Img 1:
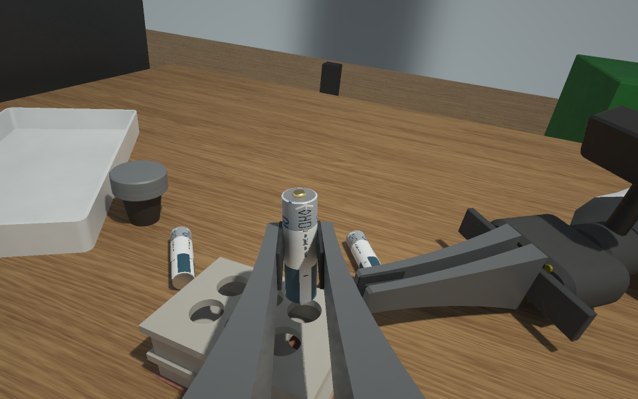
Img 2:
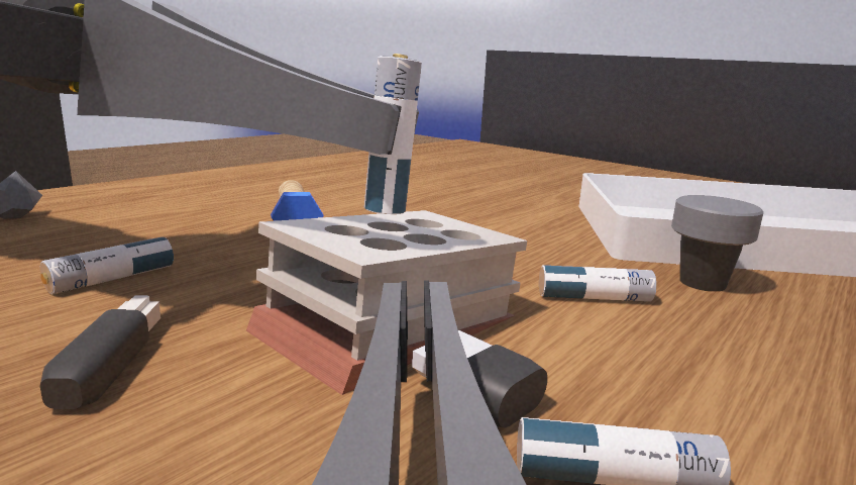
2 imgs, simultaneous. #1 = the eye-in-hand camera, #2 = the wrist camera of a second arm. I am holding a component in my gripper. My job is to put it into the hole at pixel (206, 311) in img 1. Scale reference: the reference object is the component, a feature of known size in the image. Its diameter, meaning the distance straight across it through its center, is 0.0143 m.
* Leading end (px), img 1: [301, 293]
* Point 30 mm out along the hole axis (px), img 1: [198, 258]
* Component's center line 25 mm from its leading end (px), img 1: [300, 247]
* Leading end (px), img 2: [384, 210]
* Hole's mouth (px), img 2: [424, 223]
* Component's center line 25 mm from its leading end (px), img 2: [392, 136]
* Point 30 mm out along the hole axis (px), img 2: [432, 151]
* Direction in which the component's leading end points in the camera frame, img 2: [-0.12, 0.96, 0.24]
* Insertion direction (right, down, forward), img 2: [-0.12, 0.96, 0.24]
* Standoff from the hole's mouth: 11 mm
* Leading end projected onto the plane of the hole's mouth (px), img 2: [381, 242]
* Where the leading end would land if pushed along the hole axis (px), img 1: [301, 312]
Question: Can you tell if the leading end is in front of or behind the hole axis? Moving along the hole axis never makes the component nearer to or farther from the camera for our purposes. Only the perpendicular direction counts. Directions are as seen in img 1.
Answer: In front
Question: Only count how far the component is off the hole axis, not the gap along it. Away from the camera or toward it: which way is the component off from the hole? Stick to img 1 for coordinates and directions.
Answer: toward
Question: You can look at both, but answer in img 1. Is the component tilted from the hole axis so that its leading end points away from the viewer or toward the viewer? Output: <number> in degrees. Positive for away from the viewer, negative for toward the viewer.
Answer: 0.0
